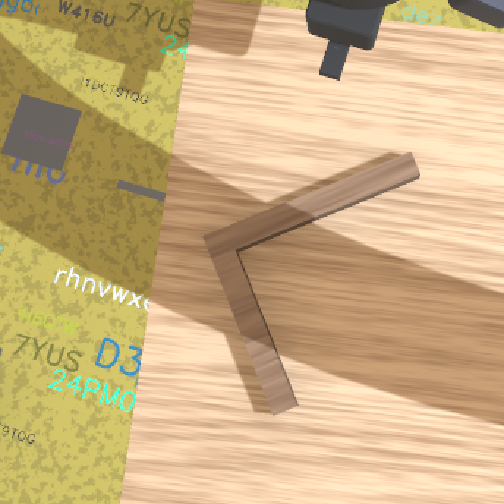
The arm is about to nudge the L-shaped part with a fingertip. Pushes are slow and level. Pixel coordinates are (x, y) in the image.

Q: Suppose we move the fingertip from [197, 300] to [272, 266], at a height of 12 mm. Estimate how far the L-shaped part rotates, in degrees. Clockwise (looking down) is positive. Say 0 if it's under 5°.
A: 0
